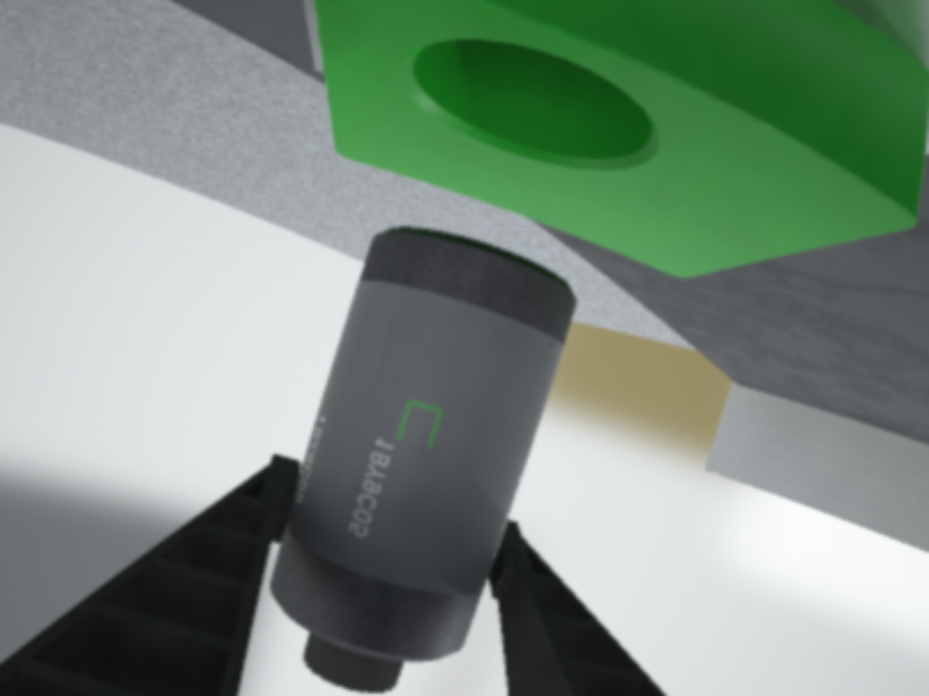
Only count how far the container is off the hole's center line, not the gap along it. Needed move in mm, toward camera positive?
2 mm
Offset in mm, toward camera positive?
-2 mm
